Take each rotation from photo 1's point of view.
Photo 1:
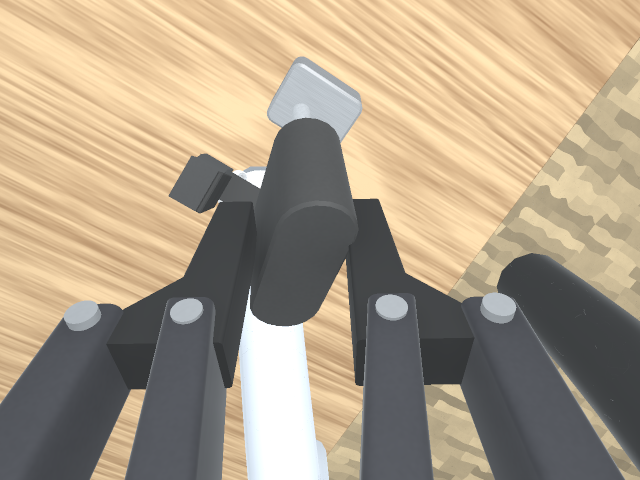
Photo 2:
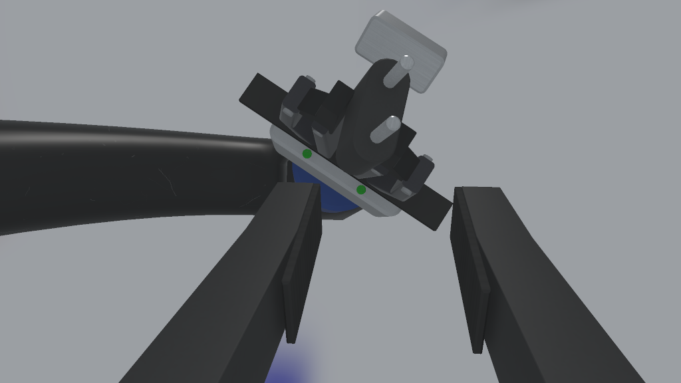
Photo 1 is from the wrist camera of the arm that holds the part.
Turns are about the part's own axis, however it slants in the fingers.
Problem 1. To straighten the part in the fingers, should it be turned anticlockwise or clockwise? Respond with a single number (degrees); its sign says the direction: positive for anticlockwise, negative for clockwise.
+19
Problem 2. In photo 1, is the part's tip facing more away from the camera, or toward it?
Away
